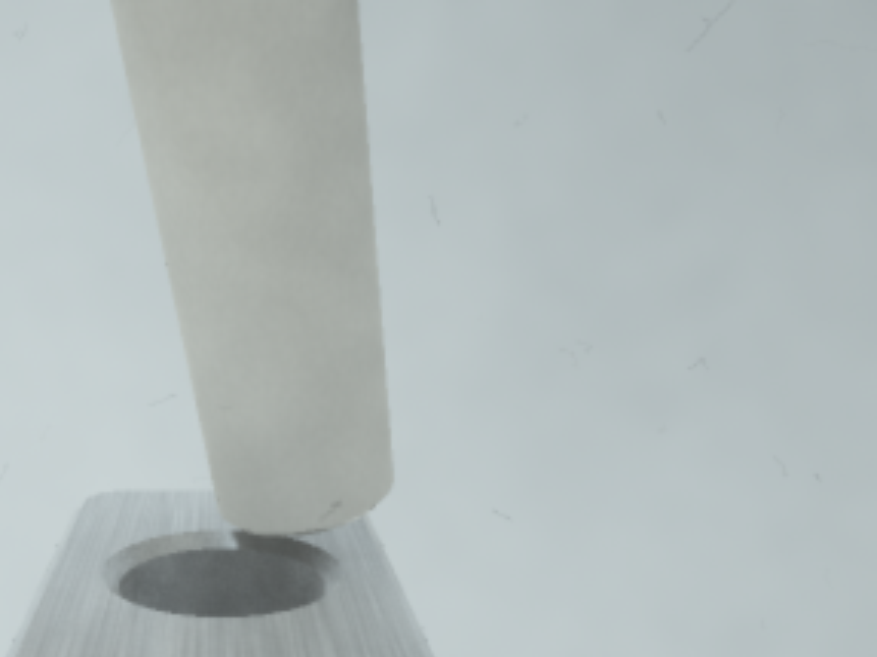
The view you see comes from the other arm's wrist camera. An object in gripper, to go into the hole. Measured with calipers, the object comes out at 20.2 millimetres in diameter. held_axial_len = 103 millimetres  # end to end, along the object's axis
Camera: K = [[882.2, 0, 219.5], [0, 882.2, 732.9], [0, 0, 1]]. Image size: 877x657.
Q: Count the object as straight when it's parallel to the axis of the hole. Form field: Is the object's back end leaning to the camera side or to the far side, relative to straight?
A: The back end leans 8.6° to the camera side.

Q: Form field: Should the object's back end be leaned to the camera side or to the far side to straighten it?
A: The back end should be leaned 8.6° to the far side.

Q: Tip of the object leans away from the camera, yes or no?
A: Yes

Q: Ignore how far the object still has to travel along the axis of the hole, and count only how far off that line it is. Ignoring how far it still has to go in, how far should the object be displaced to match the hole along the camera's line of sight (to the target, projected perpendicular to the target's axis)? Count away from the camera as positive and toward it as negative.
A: -11 mm

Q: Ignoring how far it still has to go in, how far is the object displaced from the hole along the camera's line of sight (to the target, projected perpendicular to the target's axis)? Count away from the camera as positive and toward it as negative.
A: +11 mm

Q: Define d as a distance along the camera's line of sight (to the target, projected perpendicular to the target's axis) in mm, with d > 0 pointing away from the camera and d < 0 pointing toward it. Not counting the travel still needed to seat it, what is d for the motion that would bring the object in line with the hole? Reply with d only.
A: -11

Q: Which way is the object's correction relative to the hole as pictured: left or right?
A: Left

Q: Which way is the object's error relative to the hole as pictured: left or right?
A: Right

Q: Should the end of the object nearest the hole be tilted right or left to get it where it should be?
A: left
